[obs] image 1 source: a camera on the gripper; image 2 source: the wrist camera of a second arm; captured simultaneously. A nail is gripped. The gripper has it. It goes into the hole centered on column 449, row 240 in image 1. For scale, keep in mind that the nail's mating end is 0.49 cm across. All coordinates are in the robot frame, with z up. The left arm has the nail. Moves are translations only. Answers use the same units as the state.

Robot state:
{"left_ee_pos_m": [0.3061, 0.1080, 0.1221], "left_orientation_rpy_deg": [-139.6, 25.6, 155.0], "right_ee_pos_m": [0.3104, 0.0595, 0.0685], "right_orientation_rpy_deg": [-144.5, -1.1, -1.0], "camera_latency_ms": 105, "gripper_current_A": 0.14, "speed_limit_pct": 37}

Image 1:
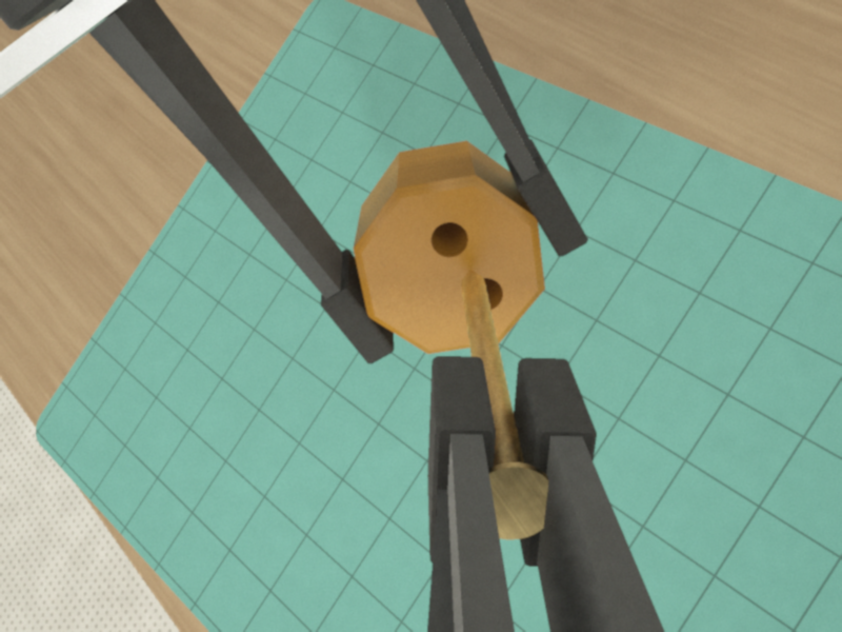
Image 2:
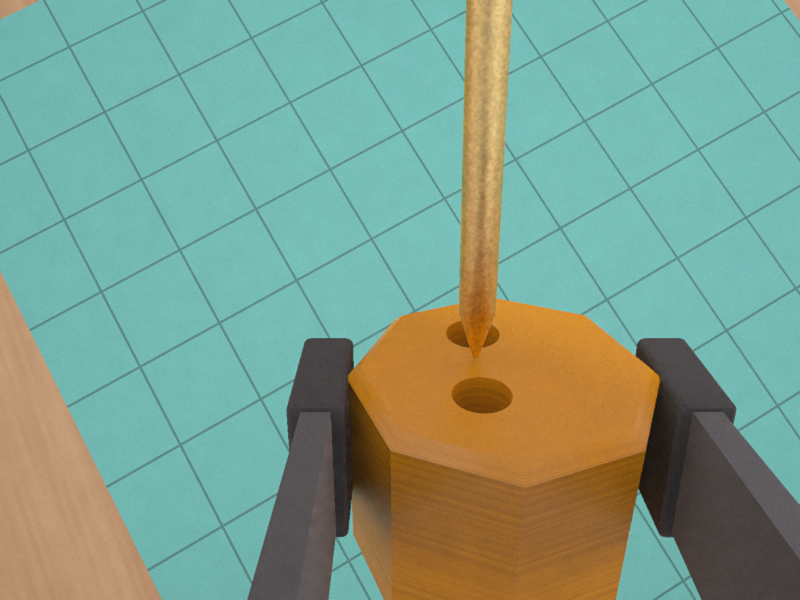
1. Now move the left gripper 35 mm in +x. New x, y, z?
[0.3411, 0.1080, 0.1221]
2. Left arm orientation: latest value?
[-139.6, 25.6, 155.0]
